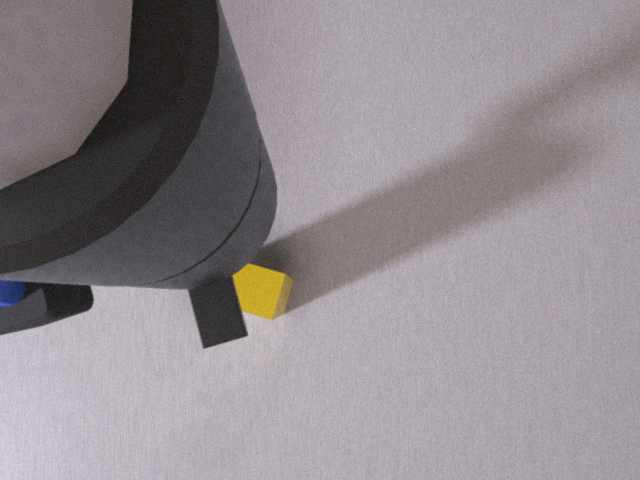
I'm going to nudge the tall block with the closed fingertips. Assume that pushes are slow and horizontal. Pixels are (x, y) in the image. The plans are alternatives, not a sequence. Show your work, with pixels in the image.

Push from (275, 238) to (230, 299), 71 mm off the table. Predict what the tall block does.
Center of mass: (248, 286)
The push is 71 mm up, and the edge of the base is 13 mm past the center of mass.
Tipping takes table friction over about 0.2, and most tables have more.
Answer: It starts to tip over.

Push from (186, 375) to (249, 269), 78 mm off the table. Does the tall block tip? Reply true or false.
Center of mass: (248, 286)
The push is 78 mm up, and the edge of the base is 13 mm past the center of mass.
Tipping takes table friction over about 0.2, and most tables have more.
Answer: true
